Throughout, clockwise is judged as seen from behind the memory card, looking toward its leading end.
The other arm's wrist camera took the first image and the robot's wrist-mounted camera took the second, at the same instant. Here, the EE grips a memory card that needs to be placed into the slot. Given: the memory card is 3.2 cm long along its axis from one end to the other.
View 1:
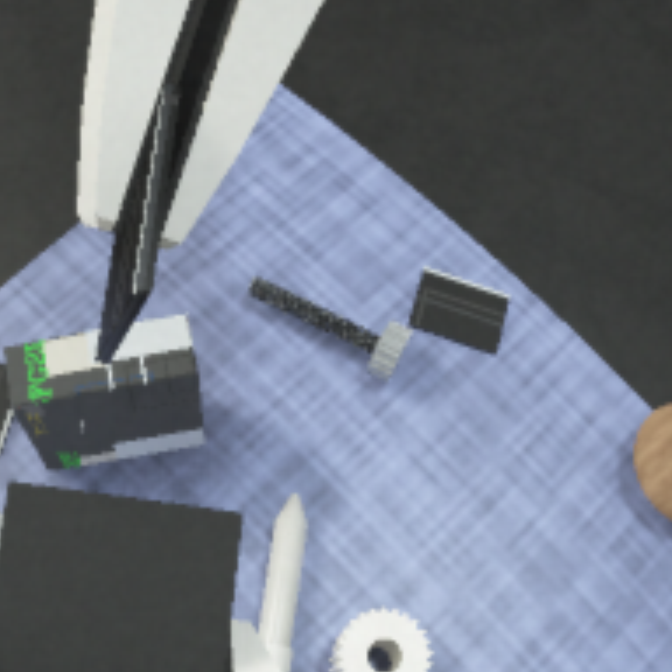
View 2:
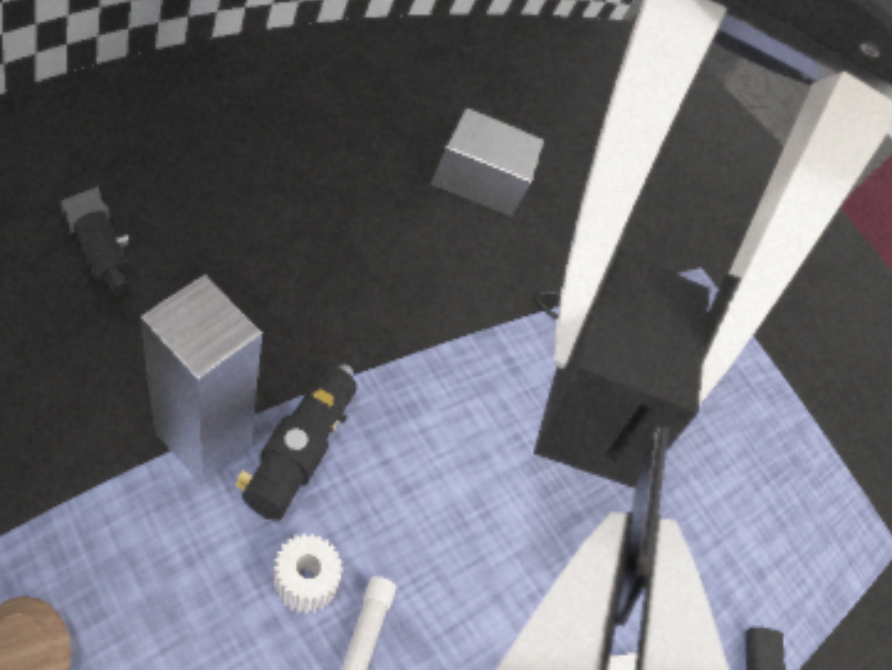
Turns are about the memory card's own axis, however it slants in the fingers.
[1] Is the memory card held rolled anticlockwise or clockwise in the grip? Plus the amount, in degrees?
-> clockwise, 8°
